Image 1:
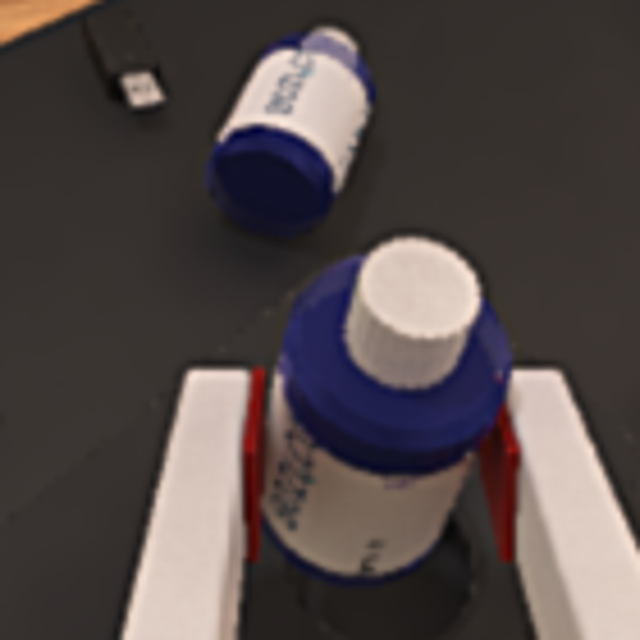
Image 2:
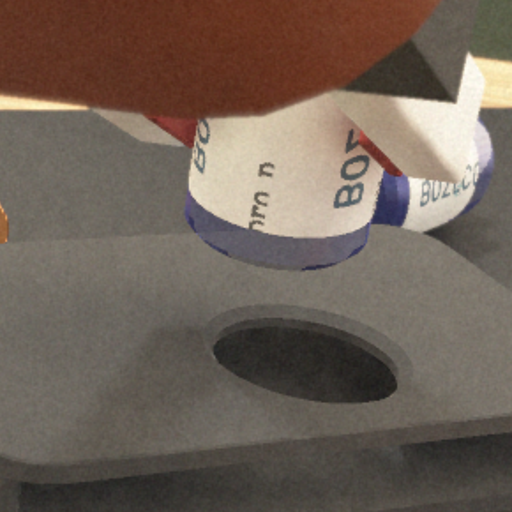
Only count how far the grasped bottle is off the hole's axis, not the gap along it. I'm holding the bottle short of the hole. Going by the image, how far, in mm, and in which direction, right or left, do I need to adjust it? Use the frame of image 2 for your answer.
10.3 mm, right

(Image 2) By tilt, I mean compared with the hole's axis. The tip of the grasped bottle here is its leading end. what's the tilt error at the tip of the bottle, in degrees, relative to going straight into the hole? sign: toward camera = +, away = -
-4°
